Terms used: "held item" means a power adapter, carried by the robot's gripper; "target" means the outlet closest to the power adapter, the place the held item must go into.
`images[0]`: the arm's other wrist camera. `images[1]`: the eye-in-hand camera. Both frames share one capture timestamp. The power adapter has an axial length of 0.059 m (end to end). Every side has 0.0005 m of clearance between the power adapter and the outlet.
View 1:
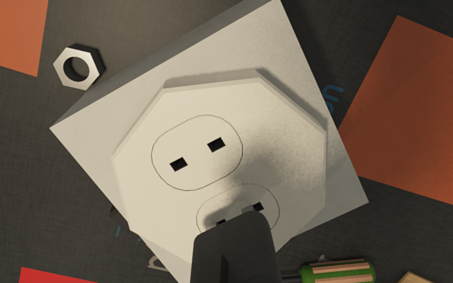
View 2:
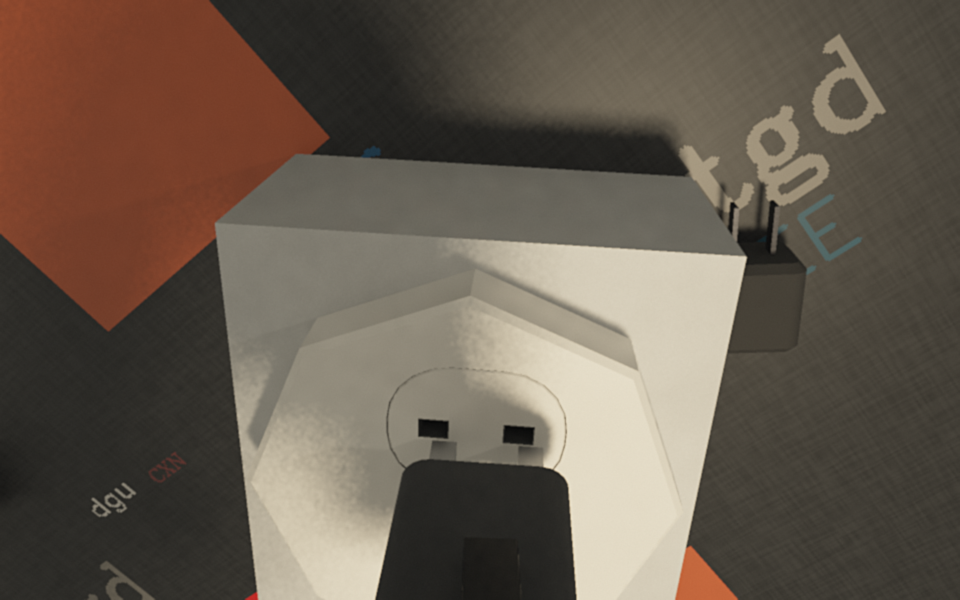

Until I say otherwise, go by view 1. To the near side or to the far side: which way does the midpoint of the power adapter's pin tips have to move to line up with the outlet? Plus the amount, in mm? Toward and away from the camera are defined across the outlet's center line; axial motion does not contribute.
2.0 mm to the far side
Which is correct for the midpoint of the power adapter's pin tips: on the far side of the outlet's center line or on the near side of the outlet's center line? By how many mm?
2.0 mm to the near side
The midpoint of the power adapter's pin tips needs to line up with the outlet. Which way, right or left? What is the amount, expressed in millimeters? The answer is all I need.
4.3 mm right
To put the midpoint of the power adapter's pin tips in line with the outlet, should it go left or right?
right
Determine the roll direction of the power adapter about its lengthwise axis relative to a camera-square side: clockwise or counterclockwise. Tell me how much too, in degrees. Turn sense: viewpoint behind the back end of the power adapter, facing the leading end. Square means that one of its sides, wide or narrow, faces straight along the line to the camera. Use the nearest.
25° counterclockwise
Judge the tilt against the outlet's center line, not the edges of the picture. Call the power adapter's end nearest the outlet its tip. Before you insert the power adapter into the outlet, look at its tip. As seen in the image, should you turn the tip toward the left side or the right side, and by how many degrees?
The left side, 2 degrees
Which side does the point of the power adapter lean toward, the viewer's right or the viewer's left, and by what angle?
The viewer's right, 2°
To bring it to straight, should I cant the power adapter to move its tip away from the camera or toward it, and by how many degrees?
Tip toward the camera, 2°
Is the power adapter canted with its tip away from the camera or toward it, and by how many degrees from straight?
Tip away from the camera, 2°
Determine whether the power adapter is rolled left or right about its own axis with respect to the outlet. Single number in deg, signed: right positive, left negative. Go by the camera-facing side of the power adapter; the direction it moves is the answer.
0
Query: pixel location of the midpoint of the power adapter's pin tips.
(230, 217)
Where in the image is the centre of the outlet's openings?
(238, 216)
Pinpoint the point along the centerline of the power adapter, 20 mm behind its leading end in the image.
(231, 240)
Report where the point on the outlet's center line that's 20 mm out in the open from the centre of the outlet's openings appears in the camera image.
(241, 240)
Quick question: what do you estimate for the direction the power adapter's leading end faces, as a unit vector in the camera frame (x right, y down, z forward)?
[-0.03, -0.38, 0.92]
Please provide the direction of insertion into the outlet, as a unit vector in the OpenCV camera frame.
[-0.06, -0.41, 0.91]
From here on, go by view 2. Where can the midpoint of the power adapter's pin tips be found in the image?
(487, 448)
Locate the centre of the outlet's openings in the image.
(475, 432)
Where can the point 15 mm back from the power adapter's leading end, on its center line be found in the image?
(484, 489)
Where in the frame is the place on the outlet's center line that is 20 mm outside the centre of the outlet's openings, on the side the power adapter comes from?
(469, 482)
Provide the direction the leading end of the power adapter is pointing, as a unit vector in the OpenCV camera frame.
[0.05, -0.47, 0.88]
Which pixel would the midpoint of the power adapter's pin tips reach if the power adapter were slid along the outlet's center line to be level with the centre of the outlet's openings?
(487, 443)
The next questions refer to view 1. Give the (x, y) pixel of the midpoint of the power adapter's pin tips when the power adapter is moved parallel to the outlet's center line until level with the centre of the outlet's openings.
(230, 214)
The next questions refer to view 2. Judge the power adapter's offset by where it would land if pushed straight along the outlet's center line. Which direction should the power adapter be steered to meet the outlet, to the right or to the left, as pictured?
It should be steered to the left.
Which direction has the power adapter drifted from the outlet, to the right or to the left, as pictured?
It has drifted to the right.
